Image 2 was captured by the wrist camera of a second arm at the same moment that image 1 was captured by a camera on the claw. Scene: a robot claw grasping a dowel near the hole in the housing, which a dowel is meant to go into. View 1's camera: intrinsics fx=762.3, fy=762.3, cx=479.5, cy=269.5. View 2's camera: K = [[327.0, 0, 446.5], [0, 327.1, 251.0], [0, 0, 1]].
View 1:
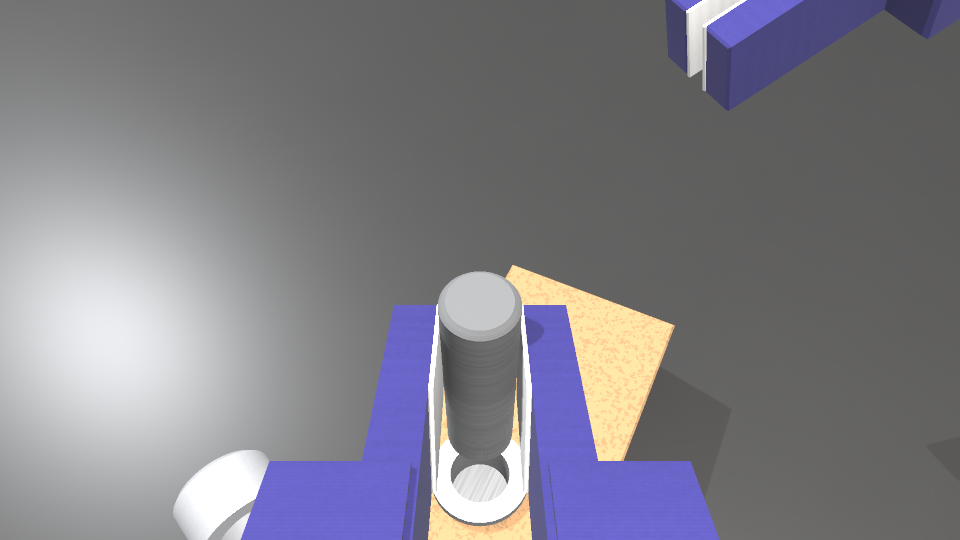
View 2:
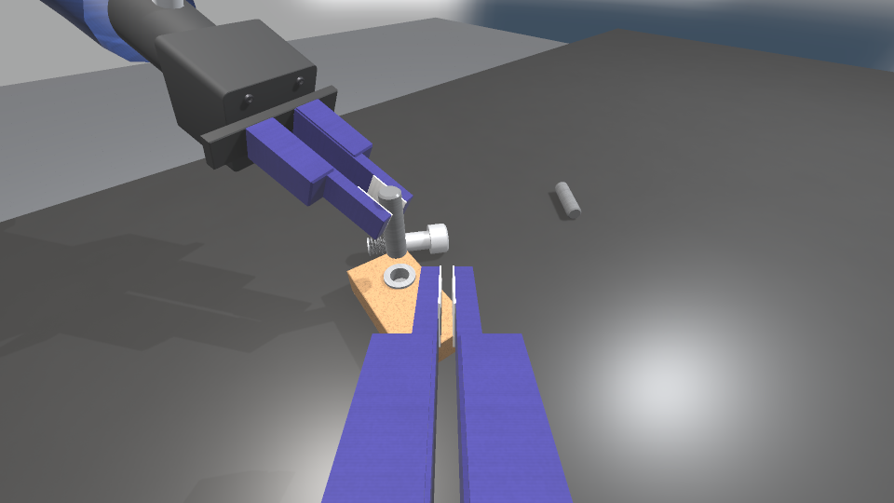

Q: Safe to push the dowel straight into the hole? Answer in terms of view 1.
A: Yes. It's lined up and straight, so push it straight in.
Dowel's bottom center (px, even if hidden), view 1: (479, 432)
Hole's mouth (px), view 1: (479, 473)
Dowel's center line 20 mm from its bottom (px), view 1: (479, 386)
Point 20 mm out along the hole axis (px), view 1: (479, 436)
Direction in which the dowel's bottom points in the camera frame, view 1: [0.00, 0.60, 0.80]
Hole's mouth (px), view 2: (399, 275)
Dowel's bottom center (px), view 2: (396, 252)
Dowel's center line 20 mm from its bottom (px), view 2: (394, 229)
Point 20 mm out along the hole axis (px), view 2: (397, 254)
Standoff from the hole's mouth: 21.9 mm
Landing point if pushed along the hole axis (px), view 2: (399, 275)
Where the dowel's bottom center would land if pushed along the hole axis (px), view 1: (480, 473)
